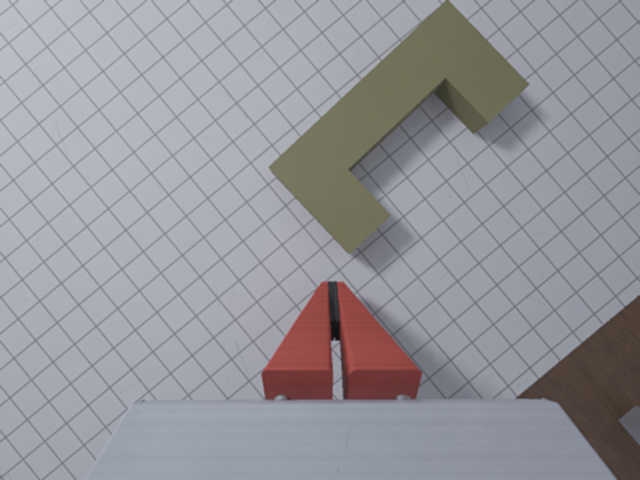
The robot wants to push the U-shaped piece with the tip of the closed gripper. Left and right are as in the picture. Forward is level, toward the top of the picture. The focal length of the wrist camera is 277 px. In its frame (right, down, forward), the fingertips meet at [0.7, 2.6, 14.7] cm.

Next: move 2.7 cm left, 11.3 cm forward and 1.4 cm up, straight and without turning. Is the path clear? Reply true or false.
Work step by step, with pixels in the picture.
Path of the gripper's tip: [332, 290] to [277, 60]
Height above the table: 1.0 cm to 2.4 cm
After 3.1 cm, a finger hits the U-shaped piece at [327, 230].
Answer: false
